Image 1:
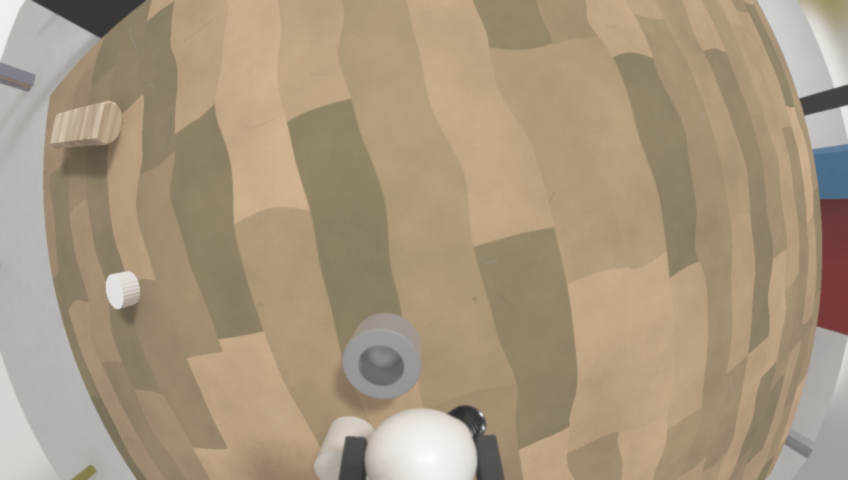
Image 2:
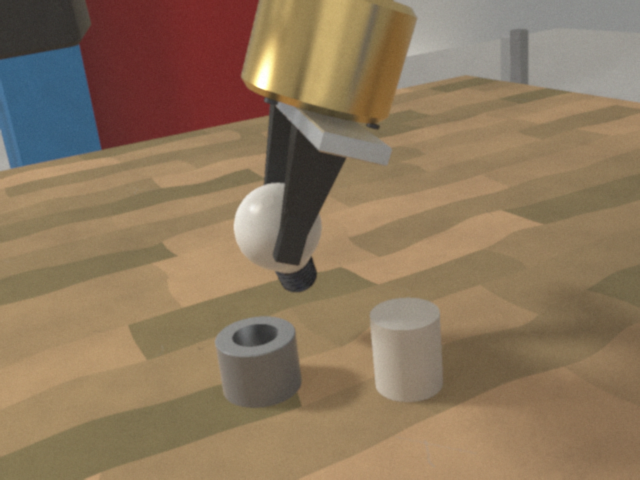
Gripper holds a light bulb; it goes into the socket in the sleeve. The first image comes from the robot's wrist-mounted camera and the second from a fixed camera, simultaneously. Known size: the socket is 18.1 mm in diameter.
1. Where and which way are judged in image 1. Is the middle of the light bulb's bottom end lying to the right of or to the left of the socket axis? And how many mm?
34 mm right
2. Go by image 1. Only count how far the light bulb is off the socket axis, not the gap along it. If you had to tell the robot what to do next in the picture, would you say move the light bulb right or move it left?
I'd say move it left.
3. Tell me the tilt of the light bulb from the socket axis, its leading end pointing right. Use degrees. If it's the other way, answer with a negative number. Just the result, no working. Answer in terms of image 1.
30
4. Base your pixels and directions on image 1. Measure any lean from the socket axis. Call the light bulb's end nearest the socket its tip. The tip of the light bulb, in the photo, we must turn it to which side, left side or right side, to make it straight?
left
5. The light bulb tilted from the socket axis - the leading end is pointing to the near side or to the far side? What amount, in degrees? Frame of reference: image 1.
16° to the far side
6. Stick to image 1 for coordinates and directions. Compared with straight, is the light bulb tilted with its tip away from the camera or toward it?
It's tilted with its tip away from the camera.
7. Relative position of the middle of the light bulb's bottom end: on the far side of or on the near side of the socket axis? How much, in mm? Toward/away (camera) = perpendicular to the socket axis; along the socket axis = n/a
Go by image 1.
26 mm to the far side
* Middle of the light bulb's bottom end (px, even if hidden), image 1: (467, 423)
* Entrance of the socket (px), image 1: (381, 366)
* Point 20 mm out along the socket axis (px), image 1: (374, 391)
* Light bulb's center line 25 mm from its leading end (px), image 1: (439, 445)
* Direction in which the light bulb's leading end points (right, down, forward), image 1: [0.50, 0.18, 0.85]
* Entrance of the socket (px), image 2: (255, 335)
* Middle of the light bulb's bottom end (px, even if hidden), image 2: (298, 276)
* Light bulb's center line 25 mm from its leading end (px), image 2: (285, 244)
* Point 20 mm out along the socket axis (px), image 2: (248, 288)
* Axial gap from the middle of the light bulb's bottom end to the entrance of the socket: 5 mm
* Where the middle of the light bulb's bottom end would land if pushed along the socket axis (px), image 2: (300, 288)
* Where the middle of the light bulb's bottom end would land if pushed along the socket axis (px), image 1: (465, 415)
